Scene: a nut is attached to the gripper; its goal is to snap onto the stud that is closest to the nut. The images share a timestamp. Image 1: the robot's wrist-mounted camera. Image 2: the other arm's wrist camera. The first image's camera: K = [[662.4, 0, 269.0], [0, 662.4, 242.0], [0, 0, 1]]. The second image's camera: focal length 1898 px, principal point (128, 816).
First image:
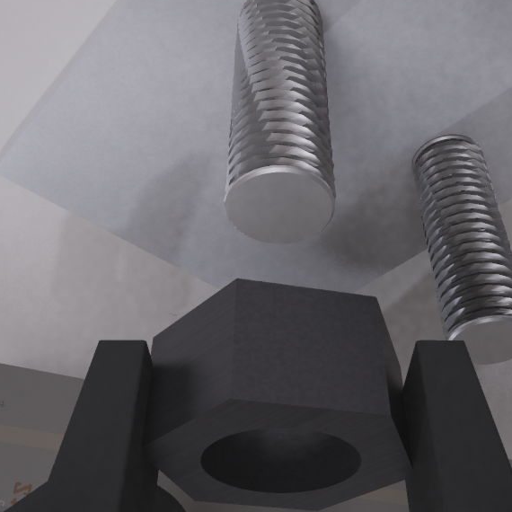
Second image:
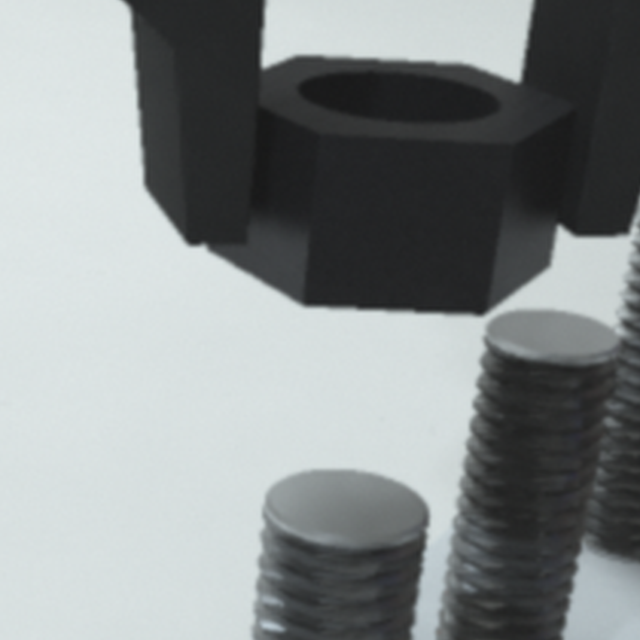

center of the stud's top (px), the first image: (280, 210)
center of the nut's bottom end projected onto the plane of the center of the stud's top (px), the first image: (280, 210)
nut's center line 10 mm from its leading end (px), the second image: (393, 141)

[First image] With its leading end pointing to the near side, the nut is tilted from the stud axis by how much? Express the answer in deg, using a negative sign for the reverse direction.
0
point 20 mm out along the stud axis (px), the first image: (280, 331)
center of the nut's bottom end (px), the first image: (280, 350)
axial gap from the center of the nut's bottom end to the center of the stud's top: 22.5 mm
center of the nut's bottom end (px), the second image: (378, 261)
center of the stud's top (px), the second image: (347, 501)
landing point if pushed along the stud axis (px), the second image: (348, 502)
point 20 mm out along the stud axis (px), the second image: (374, 289)
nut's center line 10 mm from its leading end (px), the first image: (280, 430)

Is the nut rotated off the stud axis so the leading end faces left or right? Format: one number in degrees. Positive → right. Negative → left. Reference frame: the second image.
0
